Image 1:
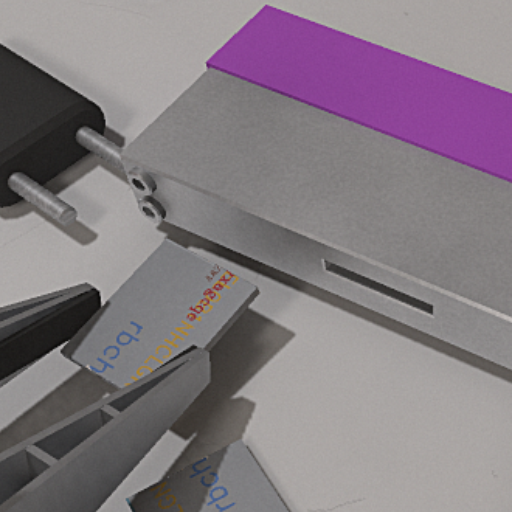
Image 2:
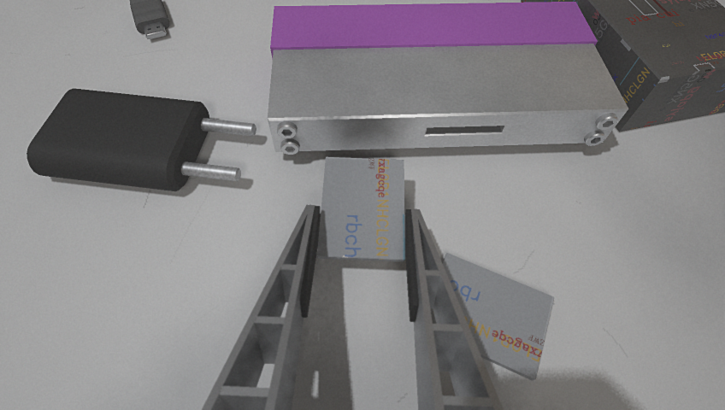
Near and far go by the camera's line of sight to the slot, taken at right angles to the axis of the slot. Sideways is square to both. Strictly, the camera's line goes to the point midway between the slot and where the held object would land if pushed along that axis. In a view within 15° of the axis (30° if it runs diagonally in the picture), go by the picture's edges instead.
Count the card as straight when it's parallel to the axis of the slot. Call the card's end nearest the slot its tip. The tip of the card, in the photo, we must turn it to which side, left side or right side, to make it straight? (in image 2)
left
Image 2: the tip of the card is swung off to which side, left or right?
right
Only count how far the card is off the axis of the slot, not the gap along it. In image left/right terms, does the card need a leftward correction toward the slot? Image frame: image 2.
No
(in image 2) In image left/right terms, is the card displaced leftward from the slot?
Yes
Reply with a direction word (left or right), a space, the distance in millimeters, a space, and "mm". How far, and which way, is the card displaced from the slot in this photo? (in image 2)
left 32 mm
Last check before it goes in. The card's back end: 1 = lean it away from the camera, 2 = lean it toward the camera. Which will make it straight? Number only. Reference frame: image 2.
2
